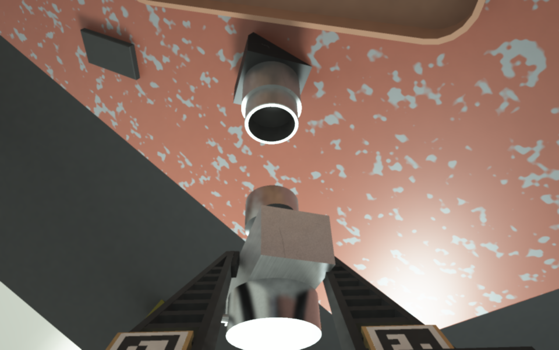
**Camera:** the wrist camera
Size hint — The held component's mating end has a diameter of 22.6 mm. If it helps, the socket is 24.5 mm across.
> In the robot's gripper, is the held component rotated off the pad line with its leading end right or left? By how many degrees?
0°
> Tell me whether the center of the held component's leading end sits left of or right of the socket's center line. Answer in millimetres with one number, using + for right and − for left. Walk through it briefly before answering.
Leading end at (271, 201), socket at (271, 124)
Gap along the axis ≈ 49.8 mm
Pushed straight in, it lands at (271, 123)
Its miss has a component of 0.5 px left
Scale that way ≈ 1.95 px/mm
Offset = 0.5 / 1.95 = 0.3 mm
Answer: -0.3
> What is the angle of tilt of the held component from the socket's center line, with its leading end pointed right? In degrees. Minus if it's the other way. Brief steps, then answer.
Leading end at (271, 201)
50 mm back along its center line: (273, 313)
If it were straight, that would be at (273, 313)
The difference has a component of 0.6 px right
At about 2.83 px/mm, that's 0.6 / 2.83 = 0.2 mm
Its rear end leans asin(0.2 / 50) = 0° that way
Answer: 0
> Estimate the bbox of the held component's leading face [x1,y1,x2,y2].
[247, 185, 296, 215]
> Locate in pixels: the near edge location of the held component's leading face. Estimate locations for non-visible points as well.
(271, 185)
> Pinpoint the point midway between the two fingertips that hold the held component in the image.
(276, 255)
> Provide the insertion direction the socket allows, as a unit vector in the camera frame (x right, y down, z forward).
[-0.02, -0.75, 0.66]
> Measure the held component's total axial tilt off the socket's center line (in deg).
0
